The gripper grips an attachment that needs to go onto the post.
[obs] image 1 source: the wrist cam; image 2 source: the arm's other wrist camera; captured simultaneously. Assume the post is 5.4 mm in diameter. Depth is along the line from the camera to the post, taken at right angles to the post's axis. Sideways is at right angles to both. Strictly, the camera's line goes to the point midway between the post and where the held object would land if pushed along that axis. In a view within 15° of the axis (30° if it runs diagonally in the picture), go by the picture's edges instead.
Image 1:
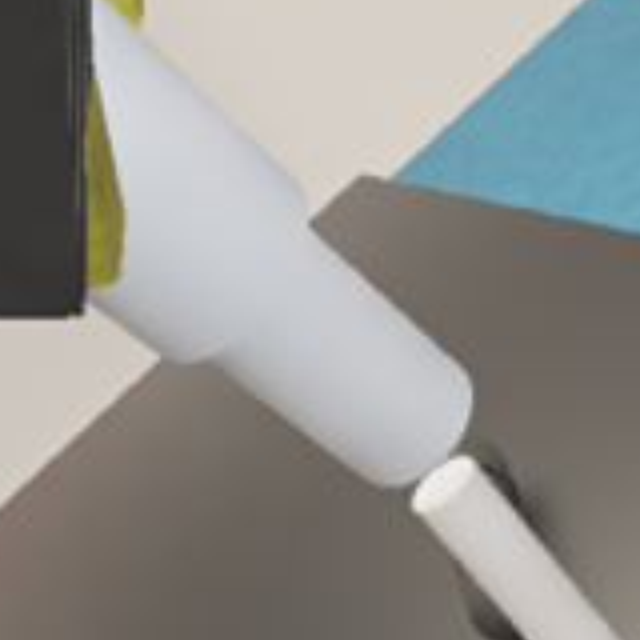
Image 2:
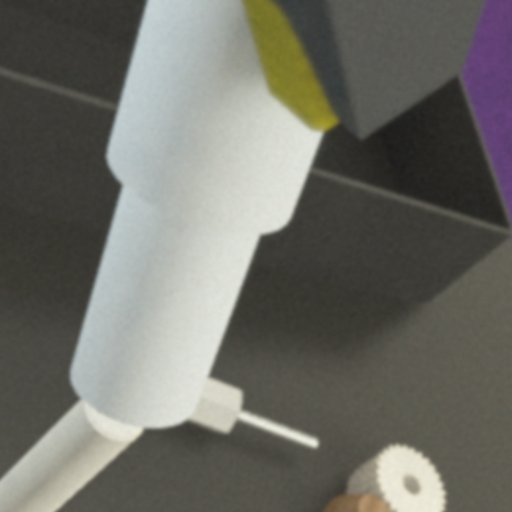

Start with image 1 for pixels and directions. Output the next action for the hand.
Swing the attachment's back end 8° to the right and 21° further from the camera, pivoting on its leading end. Shift the attachment 1 mm to the left. Then guide it straight on.
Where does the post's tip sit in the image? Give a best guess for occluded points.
[441, 481]
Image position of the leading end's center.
[414, 424]
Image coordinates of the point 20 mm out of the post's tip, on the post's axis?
[260, 267]
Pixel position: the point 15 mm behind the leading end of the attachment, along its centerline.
[275, 309]
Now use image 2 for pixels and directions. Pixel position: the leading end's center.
[134, 388]
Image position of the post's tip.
[116, 410]
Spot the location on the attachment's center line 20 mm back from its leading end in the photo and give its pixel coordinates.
[203, 178]
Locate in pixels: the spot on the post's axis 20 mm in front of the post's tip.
[246, 287]
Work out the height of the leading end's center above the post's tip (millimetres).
5 mm
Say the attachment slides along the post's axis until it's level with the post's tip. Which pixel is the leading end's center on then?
[106, 415]
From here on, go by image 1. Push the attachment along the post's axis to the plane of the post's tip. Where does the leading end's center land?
[454, 472]
